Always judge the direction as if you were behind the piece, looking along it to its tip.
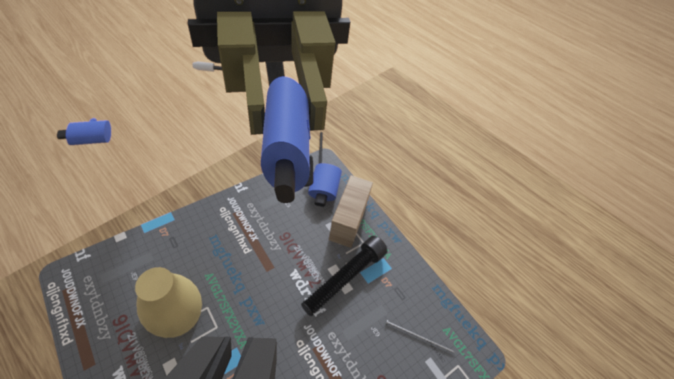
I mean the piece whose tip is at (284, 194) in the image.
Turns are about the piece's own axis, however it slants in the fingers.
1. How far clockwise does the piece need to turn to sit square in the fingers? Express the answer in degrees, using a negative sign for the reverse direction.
-8
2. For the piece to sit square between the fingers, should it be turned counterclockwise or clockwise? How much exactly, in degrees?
8 degrees counterclockwise
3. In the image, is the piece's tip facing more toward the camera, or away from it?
toward
